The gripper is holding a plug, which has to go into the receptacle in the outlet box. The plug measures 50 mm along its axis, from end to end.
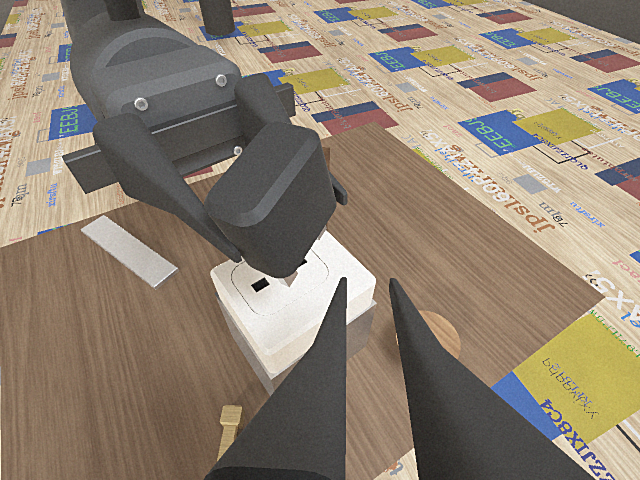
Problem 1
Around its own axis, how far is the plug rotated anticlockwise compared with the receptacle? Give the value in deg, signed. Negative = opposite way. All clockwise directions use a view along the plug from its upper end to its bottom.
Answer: 21.7
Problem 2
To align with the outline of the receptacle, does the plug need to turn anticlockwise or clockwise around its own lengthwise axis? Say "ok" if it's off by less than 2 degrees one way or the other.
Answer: clockwise
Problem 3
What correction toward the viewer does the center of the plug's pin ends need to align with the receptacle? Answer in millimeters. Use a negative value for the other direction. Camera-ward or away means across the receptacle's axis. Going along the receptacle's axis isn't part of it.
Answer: -16
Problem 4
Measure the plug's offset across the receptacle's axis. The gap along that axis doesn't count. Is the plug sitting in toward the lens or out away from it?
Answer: in
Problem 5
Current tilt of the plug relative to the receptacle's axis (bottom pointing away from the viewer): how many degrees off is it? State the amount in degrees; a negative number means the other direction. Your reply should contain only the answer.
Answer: 6.5
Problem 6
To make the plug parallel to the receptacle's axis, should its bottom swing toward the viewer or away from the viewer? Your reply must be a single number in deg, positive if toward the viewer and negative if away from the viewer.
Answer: 6.5
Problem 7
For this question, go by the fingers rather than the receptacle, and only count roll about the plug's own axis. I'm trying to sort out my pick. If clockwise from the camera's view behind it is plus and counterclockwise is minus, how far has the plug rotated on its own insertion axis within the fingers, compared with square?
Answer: -21.6°
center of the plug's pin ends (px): (304, 255)
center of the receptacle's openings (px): (280, 273)
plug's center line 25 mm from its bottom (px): (286, 218)
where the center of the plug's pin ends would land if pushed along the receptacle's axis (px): (306, 299)
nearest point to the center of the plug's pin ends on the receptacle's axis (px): (273, 227)
